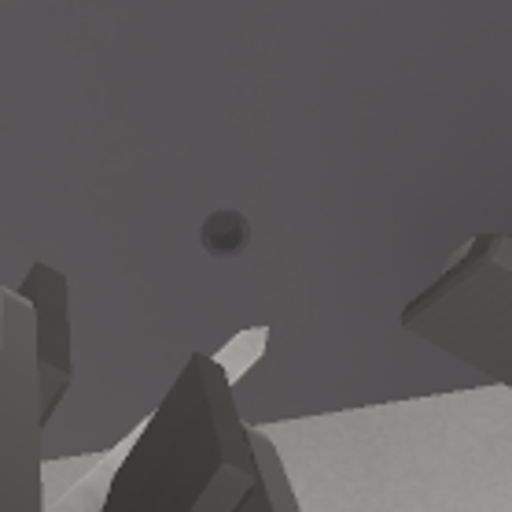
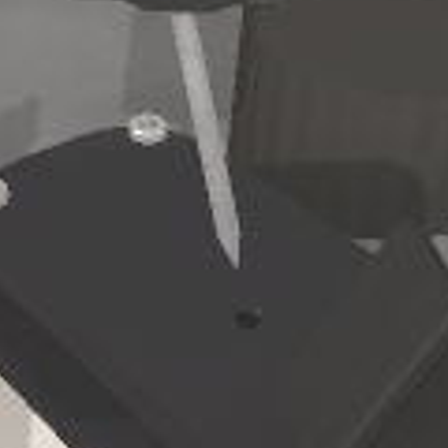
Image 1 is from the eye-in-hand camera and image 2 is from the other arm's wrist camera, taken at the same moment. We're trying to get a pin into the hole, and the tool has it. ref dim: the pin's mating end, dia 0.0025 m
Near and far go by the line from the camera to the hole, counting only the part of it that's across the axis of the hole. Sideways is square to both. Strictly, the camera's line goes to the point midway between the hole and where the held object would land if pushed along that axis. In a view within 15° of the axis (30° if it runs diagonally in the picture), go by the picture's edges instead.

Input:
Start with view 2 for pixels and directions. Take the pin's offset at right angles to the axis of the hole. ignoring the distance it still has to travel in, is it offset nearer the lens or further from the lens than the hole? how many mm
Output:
nearer the lens, 4.7 mm
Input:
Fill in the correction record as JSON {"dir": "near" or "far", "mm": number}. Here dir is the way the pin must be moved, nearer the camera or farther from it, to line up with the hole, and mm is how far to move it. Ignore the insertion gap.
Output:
{"dir": "far", "mm": 4.7}
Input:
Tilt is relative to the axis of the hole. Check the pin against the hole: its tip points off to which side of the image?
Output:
Right
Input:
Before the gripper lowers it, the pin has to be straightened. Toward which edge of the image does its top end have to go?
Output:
Right
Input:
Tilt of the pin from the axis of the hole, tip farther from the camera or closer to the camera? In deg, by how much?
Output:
20.4 degrees closer
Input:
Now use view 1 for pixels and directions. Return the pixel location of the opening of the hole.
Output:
(225, 233)
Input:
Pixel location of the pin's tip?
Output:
(265, 329)
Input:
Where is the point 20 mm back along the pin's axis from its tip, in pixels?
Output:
(168, 422)
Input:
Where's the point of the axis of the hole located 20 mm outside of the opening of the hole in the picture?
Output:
(252, 306)
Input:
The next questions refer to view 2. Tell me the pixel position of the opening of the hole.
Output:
(248, 317)
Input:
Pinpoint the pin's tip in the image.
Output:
(235, 266)
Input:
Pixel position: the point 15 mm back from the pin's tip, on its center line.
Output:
(208, 139)
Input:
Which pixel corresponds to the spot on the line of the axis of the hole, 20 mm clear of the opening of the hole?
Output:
(266, 184)
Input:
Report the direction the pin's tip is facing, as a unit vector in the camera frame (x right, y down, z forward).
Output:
[0.22, 0.96, 0.18]
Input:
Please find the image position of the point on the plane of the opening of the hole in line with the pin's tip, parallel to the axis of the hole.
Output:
(226, 340)
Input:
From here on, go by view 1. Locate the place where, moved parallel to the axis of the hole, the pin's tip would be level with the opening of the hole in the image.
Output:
(249, 286)
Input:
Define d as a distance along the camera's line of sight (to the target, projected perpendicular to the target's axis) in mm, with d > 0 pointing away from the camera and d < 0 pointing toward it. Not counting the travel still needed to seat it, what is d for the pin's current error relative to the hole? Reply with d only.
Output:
5.2
